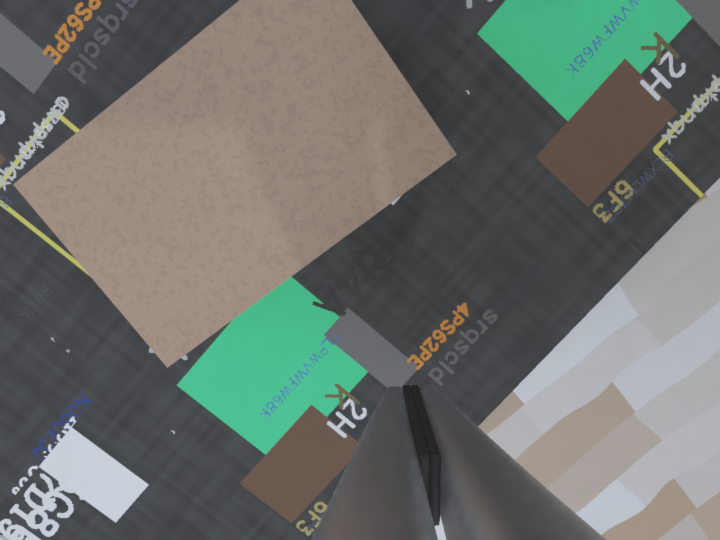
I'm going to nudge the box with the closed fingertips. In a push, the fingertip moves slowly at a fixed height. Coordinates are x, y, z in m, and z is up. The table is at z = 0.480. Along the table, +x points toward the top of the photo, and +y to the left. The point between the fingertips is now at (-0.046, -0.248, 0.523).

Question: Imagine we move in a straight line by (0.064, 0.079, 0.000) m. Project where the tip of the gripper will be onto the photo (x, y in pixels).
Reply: (121, 188)

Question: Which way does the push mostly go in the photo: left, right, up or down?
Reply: left

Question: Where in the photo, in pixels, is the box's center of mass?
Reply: (254, 173)

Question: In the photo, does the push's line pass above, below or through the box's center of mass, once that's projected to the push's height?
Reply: Below it

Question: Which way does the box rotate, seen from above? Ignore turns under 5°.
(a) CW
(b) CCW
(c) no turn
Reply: a
